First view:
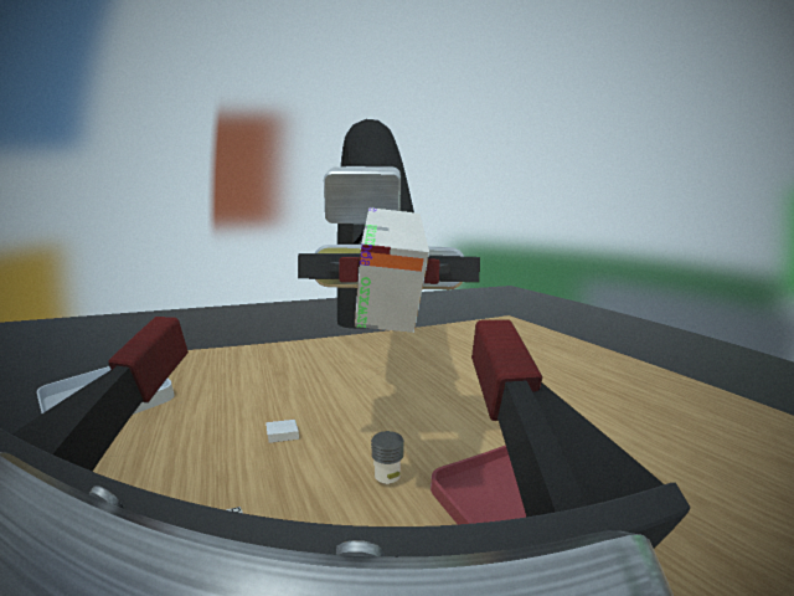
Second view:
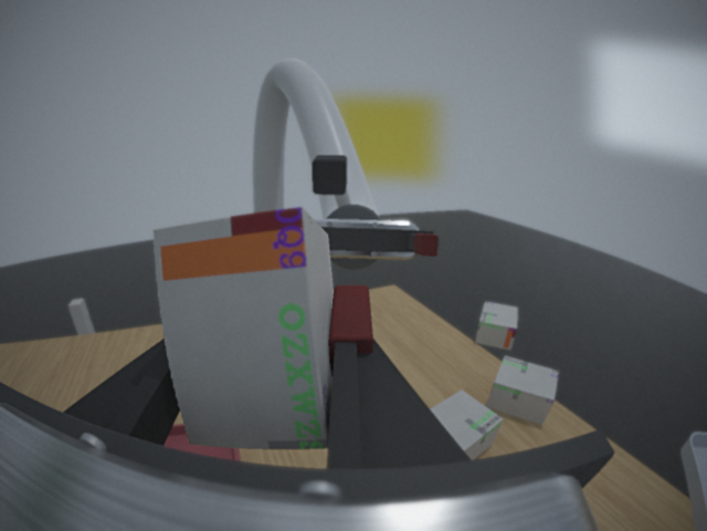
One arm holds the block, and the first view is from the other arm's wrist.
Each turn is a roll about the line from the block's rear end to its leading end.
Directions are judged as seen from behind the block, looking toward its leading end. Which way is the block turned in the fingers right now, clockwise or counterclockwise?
counterclockwise

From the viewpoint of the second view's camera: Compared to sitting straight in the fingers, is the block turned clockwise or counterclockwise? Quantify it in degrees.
5.6° counterclockwise
